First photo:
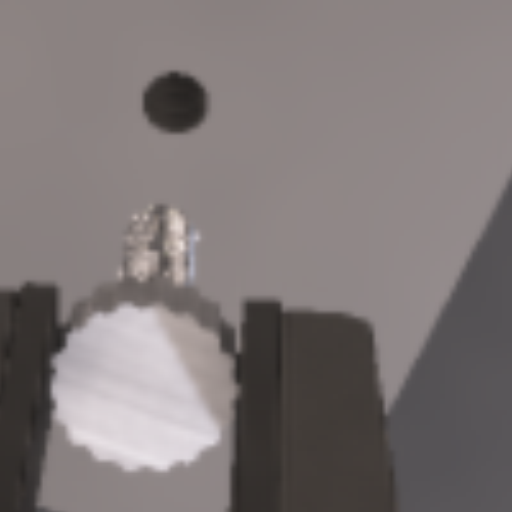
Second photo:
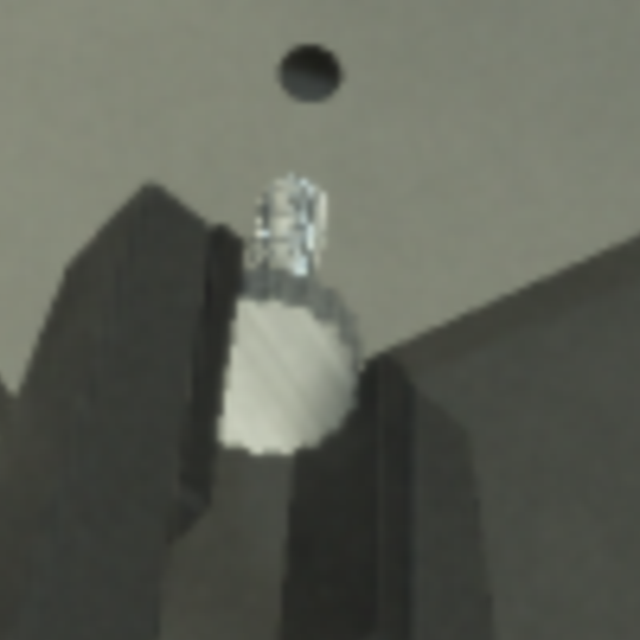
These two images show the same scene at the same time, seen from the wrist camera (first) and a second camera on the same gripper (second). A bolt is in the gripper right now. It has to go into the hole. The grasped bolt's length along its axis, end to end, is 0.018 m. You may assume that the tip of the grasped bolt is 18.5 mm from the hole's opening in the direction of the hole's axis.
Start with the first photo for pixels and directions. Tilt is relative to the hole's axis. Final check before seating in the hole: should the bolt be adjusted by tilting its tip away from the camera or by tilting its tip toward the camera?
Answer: It should be adjusted by tilting its tip 2° toward the camera.
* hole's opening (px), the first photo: [175, 103]
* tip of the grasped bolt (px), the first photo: [161, 235]
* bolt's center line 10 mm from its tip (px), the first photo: [152, 314]
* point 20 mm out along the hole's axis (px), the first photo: [159, 246]
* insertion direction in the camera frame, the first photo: [0.11, -0.37, 0.92]
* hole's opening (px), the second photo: [309, 74]
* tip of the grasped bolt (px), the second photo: [294, 204]
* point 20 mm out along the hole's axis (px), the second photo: [292, 217]
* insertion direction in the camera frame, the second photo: [0.12, -0.39, 0.91]
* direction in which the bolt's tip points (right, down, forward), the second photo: [0.14, -0.41, 0.90]
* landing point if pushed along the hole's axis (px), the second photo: [310, 73]
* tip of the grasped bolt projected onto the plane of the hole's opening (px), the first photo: [176, 104]
